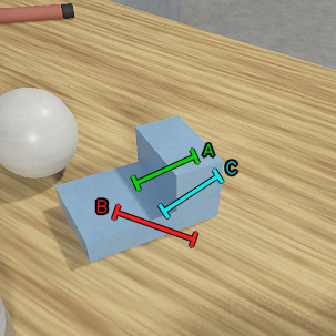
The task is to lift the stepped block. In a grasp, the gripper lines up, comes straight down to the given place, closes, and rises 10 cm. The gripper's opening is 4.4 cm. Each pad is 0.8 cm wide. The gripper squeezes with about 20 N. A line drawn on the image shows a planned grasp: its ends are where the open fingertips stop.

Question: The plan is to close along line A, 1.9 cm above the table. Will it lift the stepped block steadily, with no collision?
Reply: Yes.
